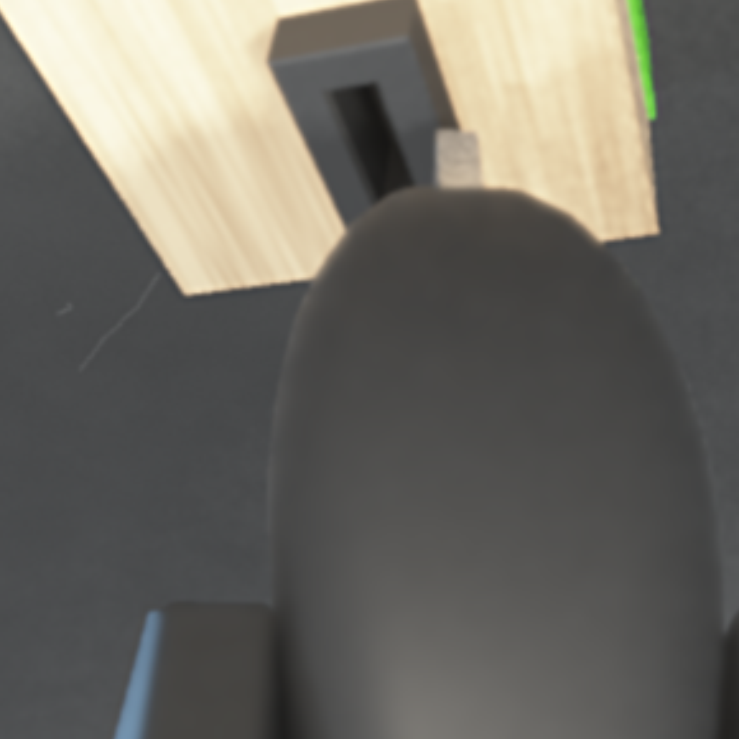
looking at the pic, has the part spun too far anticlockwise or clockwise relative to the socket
clockwise

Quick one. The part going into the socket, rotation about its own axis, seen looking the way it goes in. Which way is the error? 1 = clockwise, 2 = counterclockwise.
1

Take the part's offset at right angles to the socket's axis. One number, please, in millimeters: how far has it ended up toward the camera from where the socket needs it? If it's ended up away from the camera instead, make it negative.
-1 mm

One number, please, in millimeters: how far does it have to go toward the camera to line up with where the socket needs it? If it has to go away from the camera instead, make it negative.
+1 mm

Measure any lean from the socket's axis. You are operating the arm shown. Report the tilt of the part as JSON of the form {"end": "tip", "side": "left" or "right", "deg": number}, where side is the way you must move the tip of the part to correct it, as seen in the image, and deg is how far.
{"end": "tip", "side": "right", "deg": 5}

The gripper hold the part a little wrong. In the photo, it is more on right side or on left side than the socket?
Right side

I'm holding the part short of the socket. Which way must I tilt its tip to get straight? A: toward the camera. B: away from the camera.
A

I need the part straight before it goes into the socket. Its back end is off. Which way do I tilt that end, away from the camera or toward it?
Away from the camera.
